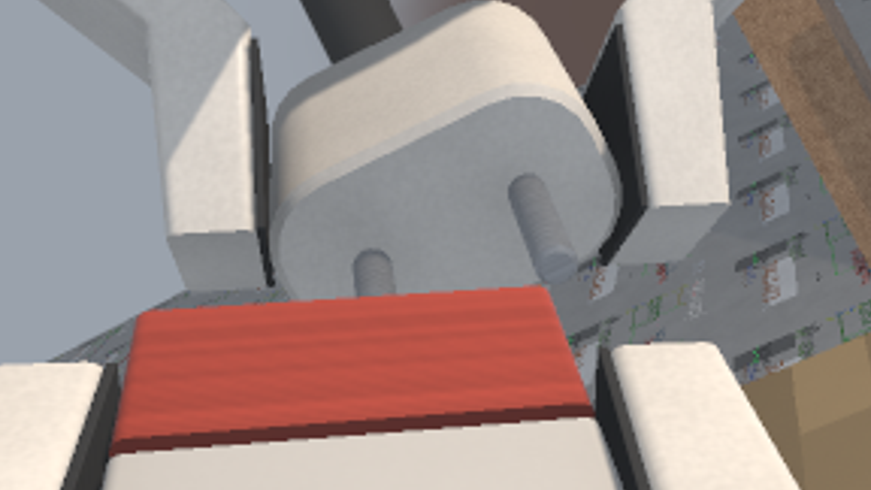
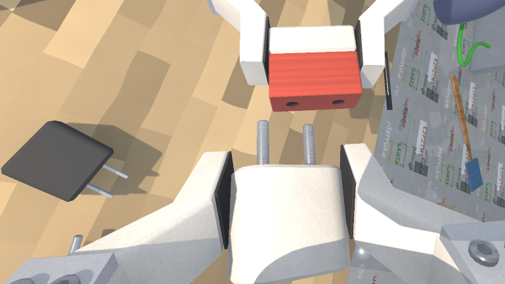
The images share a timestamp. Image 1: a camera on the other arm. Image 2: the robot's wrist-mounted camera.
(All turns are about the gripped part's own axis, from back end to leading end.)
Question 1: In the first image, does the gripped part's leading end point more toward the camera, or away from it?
toward
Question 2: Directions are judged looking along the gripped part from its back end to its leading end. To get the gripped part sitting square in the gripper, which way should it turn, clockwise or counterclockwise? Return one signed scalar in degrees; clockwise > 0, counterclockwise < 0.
-25
